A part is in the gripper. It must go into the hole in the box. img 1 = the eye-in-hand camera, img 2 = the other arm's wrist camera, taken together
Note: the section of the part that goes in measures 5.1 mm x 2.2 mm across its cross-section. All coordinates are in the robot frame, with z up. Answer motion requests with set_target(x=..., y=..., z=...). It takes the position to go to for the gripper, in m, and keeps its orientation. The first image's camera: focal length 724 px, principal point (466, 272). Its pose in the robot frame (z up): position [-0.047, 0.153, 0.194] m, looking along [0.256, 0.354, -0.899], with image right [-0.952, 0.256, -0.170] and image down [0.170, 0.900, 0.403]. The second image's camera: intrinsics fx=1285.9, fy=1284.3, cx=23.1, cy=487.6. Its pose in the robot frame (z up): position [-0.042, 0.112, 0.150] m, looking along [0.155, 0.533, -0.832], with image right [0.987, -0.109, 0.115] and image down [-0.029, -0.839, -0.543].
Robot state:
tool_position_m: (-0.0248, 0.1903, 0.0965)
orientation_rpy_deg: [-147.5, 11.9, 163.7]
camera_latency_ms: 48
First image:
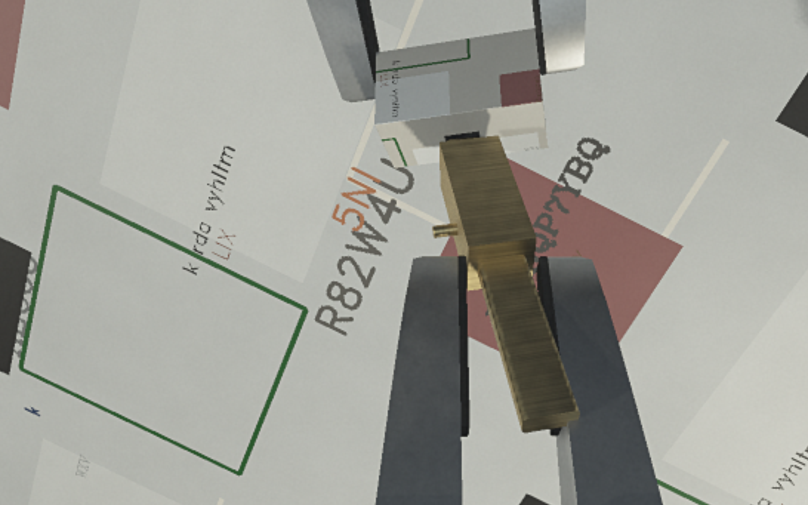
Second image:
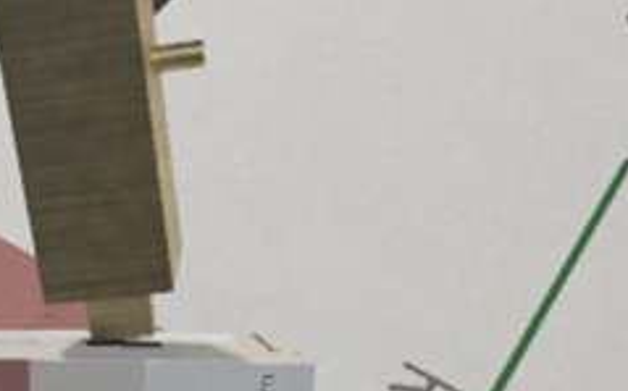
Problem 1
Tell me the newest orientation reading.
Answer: [-147.5, 11.9, 163.7]
